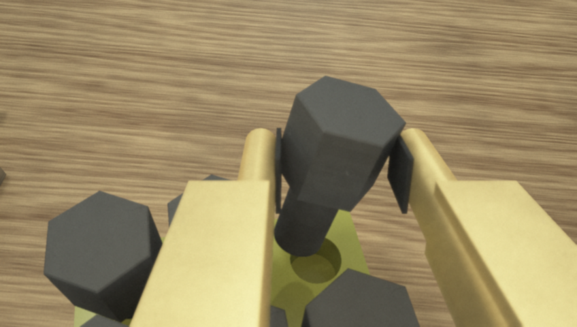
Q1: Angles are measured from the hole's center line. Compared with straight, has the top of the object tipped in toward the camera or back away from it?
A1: It has tipped 15 degrees back away from the camera.

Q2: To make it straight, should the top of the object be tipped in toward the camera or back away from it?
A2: It should be tipped 15 degrees in toward the camera.

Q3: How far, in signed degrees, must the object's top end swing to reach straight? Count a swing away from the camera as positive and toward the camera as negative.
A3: -15°

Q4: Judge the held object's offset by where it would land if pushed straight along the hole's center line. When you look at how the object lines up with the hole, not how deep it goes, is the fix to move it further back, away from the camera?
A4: No

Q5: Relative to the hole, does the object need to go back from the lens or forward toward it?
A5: Forward toward the lens, 1.1 mm.

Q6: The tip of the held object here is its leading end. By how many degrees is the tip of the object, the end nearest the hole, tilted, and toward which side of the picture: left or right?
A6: 10° to the left

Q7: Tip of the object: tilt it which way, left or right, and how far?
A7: 10° to the right

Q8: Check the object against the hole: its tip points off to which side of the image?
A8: Left

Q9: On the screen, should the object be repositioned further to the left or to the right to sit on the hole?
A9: It should be repositioned further to the right.
